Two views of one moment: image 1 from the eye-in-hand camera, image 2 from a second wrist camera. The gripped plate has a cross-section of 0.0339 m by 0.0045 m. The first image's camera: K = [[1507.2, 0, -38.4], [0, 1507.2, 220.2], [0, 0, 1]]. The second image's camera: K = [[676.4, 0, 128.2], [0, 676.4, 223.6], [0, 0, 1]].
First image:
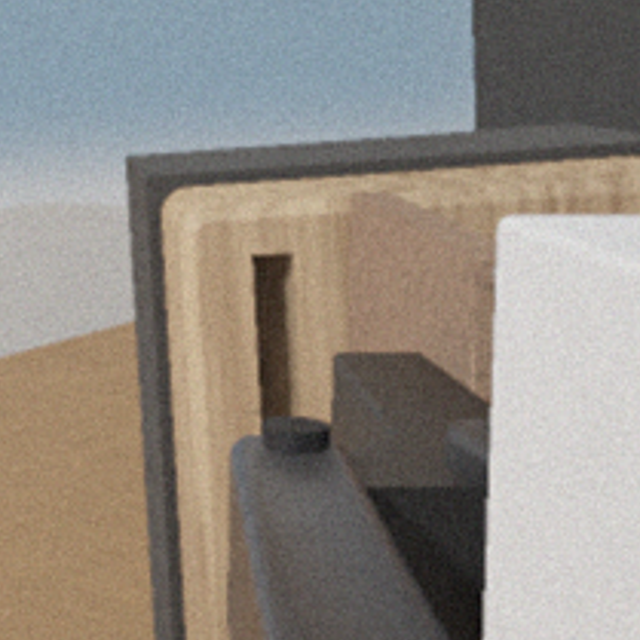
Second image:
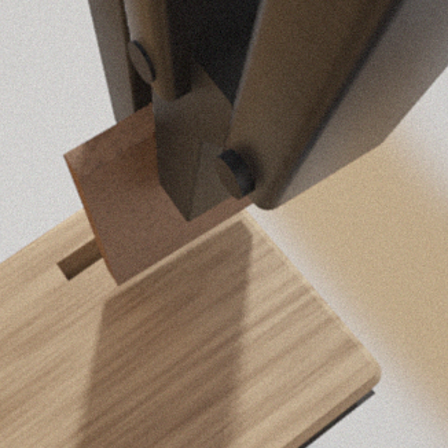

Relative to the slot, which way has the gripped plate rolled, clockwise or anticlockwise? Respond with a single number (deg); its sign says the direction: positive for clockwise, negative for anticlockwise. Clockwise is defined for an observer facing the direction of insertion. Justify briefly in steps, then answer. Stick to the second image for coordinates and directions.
Across its leading end, its midline runs from (112, 278) to (250, 193)
Matched to the slot, that would run from (115, 282) to (247, 189)
So it's rolled about 4° clockwise
Answer: 4
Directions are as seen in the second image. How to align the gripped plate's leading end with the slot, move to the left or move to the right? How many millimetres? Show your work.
Leading end at (182, 235), slot at (128, 227)
Gap along the axis ≈ 4.1 mm
Pushed straight in, it lands at (182, 242)
Its miss has a component of 52.3 px to the right
Scale that way ≈ 4.68 px/mm
Offset = 52.3 / 4.68 = 11.2 mm
Answer: 11.2 mm left
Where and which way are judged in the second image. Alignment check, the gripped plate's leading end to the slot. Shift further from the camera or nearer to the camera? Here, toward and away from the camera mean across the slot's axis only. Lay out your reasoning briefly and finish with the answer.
The second image: leading end at (182, 235), slot at (128, 227)
The first image: leading end at (366, 335), slot at (279, 393)
Let g be the gap along the axis, d the offset away from the second image's camera, and s the offset to the right in the second image
s ≈ 11.2 mm
In the second image it looks -4.1 mm out along the axis: 0.38 g + 0.92 d - 0.09 s = -4.1
In the first image it looks 0.5 mm out along the axis: 0.29 g - 0.85 d - 0.44 s = 0.5
Solving: g = 4.0 mm, d = -5.0 mm
Answer: Further
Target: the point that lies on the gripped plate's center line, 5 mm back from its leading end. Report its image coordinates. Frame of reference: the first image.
(376, 344)
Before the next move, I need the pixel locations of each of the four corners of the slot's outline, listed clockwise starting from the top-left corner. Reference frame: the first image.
(251, 254), (293, 252), (306, 529), (265, 532)
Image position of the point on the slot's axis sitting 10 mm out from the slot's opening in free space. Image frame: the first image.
(295, 414)
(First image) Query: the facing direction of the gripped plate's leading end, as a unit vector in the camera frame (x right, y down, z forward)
[0.04, -0.13, 0.99]
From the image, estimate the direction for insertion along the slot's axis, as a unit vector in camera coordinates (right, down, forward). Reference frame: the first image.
[0.03, -0.12, 0.99]
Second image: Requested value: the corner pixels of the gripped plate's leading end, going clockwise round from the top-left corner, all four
(107, 269), (244, 185), (256, 201), (118, 287)
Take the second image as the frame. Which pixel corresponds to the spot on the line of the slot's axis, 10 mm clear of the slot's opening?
(124, 208)
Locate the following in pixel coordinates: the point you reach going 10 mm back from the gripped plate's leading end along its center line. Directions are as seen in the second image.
(181, 216)
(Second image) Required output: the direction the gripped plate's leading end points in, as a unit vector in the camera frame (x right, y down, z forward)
[0.10, 0.38, 0.92]
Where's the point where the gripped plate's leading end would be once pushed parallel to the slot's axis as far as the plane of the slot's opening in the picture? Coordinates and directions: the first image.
(358, 329)
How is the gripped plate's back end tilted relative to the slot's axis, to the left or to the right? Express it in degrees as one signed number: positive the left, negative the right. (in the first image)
1
